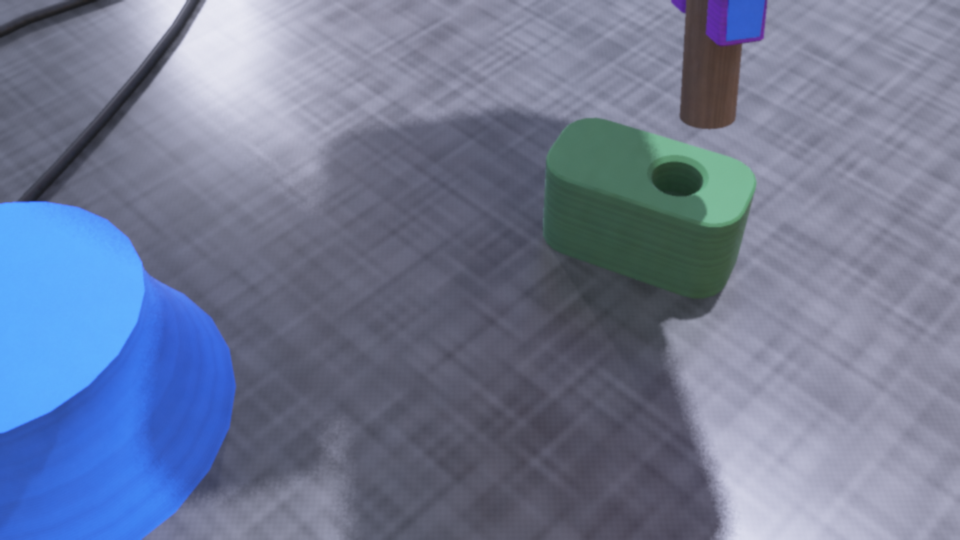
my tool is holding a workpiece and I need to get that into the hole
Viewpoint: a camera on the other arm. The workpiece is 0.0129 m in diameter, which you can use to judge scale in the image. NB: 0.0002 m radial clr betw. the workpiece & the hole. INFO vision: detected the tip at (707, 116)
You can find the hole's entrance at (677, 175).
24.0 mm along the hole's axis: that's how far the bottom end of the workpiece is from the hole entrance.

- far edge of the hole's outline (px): (681, 158)
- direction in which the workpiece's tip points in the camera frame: [0.06, 0.83, 0.56]
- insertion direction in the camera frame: [0.01, 0.67, 0.74]
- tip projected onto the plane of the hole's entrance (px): (692, 191)
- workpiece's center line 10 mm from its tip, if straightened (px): (714, 82)

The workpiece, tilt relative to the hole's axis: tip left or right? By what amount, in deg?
6 deg right

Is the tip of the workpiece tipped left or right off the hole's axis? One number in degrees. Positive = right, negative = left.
6

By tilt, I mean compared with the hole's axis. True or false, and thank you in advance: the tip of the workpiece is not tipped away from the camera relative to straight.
True

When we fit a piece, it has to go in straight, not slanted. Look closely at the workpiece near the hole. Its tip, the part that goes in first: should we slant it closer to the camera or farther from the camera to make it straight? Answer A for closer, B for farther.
B

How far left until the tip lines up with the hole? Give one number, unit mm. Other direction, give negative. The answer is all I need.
4

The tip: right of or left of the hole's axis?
right

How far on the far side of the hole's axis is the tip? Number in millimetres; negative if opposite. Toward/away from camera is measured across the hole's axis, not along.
-5

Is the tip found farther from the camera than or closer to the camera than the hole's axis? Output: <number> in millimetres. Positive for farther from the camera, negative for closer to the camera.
-5
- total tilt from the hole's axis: 14 deg
